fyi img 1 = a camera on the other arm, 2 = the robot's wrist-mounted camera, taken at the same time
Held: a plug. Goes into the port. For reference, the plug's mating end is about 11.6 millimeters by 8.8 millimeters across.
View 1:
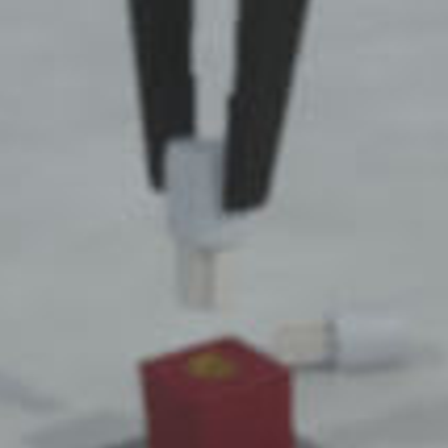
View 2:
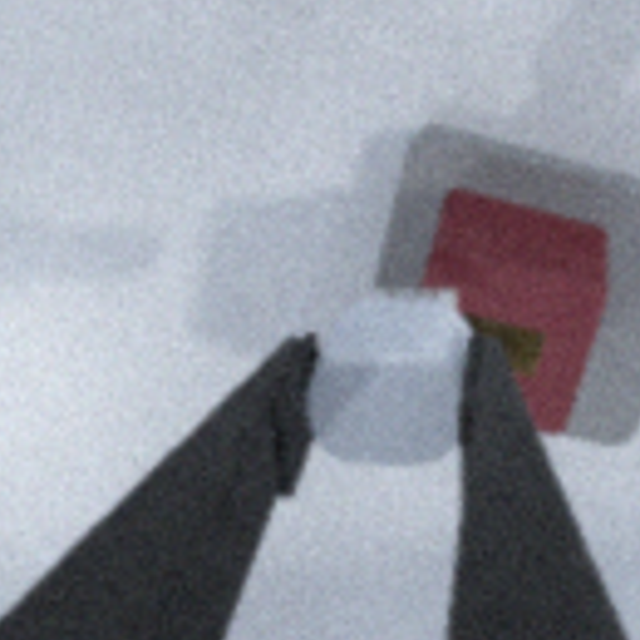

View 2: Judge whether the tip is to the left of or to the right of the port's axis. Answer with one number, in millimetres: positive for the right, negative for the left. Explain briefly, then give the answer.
Tip at x=413, y=312, port at x=499, y=344
Gap along the axis ≈ 8.7 mm
Pushed straight in, it lands at x=420, y=285
Its miss has a component of 89.0 px to the left
Scale that way ≈ 7.05 px/mm
Offset = 89.0 / 7.05 = 12.6 mm
Answer: -12.6

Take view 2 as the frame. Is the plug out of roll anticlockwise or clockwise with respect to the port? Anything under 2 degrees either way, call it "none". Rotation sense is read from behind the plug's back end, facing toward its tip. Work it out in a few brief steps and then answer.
Across its tip, its midline runs from x=370, y=312 to x=455, y=312
Matched to the port, that would run from x=371, y=301 to x=454, y=323
So it's rolled about 16° anticlockwise
Answer: anticlockwise

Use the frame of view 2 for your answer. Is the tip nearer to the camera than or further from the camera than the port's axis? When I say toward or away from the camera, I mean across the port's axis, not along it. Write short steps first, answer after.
View 2: tip at x=413, y=312, port at x=499, y=344
View 1: tip at x=203, y=303, port at x=214, y=365
Let g be the gap along the axis, d the offset away from view 2's camera, and s the offset to the right in view 2
s ≈ -12.6 mm
In view 2 it looks -2.6 mm out along the axis: 0.47 g + 0.88 d + 0.06 s = -2.6
In view 1 it looks 13.7 mm out along the axis: 0.92 g - 0.22 d - 0.34 s = 13.7
Solving: g = 8.6 mm, d = -6.7 mm
Answer: nearer

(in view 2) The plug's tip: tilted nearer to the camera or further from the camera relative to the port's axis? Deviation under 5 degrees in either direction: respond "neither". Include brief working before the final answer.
If it were straight, the plug would be seen about 27° from end-on
It's seen about 20° from end-on
Its back end leans 27 - 20 = 7° nearer to the camera, so its tip points further from the camera
Answer: further
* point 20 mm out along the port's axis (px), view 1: x=207, y=276
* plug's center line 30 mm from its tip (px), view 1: x=208, y=164
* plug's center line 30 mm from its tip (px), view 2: x=389, y=398
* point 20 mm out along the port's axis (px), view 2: x=488, y=416
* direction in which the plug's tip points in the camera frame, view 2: [-0.04, -0.24, 0.97]
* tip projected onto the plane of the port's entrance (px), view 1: x=206, y=340

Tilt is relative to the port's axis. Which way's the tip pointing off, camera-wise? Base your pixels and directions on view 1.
Toward the camera.

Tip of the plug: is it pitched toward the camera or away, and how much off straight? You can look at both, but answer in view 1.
Toward, 4°
